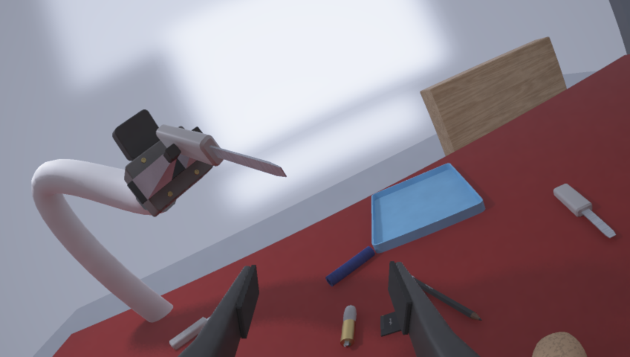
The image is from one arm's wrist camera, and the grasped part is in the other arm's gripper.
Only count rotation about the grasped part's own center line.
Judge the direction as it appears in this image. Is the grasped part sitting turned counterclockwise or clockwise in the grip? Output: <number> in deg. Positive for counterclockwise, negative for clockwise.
11.8

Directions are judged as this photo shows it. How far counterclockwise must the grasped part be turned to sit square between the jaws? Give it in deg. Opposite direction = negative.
-11.8

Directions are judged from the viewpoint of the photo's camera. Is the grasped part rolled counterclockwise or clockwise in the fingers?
counterclockwise
